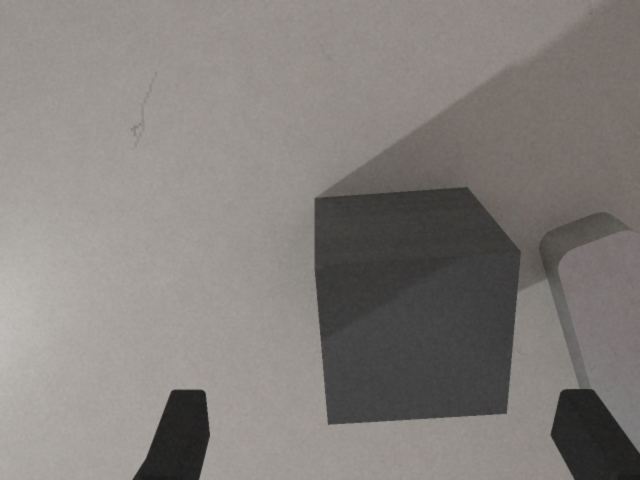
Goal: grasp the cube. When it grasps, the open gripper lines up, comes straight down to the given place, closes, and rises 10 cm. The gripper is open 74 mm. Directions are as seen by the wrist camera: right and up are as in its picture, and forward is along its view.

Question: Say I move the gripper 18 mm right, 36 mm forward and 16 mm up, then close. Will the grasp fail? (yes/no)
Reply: no

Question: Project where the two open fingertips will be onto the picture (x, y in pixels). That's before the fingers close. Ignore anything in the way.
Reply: (299, 315) and (561, 315)

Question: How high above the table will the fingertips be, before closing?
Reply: 16 mm
